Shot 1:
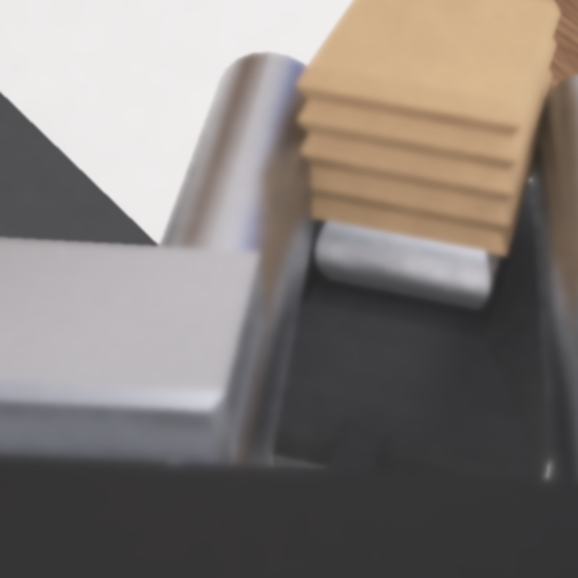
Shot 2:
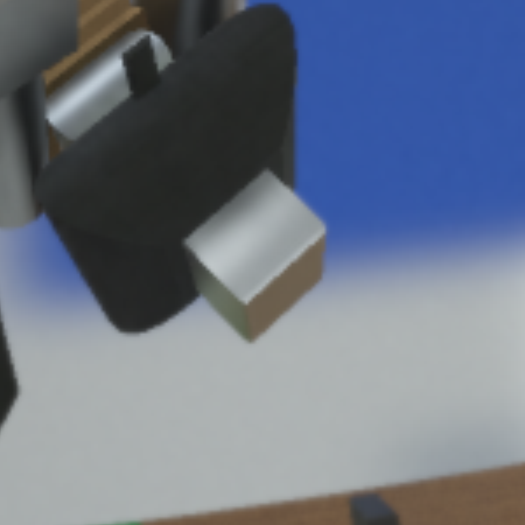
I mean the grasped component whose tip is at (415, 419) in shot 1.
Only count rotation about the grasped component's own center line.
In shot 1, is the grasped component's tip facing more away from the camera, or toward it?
away
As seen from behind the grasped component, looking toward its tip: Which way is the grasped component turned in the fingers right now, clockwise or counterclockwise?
clockwise
